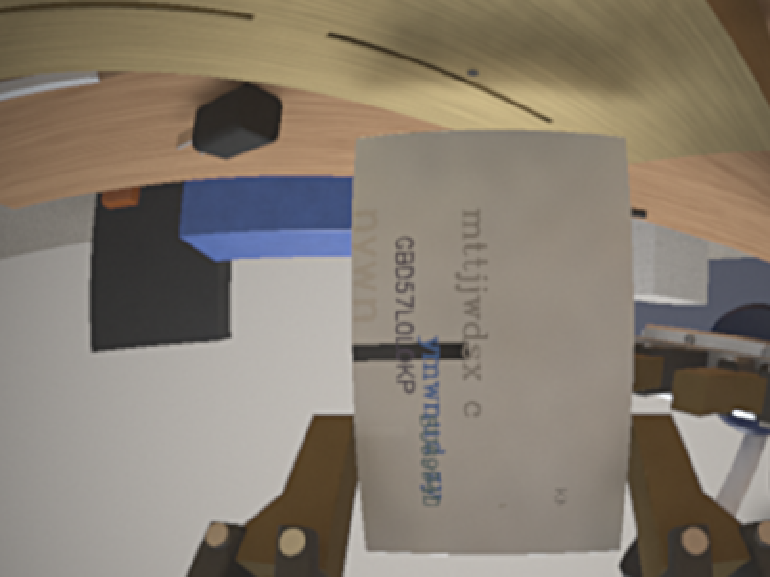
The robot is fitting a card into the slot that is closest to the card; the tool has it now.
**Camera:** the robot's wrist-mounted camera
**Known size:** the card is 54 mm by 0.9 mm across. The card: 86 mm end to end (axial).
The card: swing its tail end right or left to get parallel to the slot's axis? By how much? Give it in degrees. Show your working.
Tip at (491, 130)
50 mm back along its center line: (493, 379)
If it were straight, that would be at (483, 378)
The difference has a component of 8.6 px right
At about 5.25 px/mm, that's 8.6 / 5.25 = 1.6 mm
Its tail end leans asin(1.6 / 50) = 2° that way, so its tip points left
Answer: left, 2°

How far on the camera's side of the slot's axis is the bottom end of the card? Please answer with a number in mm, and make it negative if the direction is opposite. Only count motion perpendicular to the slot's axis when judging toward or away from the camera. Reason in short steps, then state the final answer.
Tip at (491, 130), slot at (459, 79)
Gap along the axis ≈ 8.7 mm
Pushed straight in, it lands at (492, 93)
Its miss has a component of 13.8 px away from the camera
Scale that way ≈ 2.35 px/mm
Offset = 13.8 / 2.35 = 5.9 mm
Answer: -5.9

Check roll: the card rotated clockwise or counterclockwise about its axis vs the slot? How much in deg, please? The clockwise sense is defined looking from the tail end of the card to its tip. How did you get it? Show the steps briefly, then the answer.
Across its tip, its midline runs from (363, 137) to (618, 136)
Matched to the slot, that would run from (377, 90) to (569, 165)
So it's rolled about 44° counterclockwise
Answer: counterclockwise, 44°

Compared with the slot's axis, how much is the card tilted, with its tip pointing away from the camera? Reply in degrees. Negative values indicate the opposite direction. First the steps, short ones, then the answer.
If it were straight, the card would be seen about 66° from end-on
It's seen about 63° from end-on
Its tail end leans 66 - 63 = 3° toward the camera, so its tip points away from the camera
Answer: 3

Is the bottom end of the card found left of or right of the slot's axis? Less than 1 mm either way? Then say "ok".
right

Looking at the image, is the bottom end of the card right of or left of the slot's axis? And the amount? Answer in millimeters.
right, 6.4 mm
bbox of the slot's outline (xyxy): [330, 33, 551, 121]
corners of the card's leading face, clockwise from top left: (362, 136), (619, 135), (618, 137), (364, 138)
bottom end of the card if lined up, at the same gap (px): (457, 116)
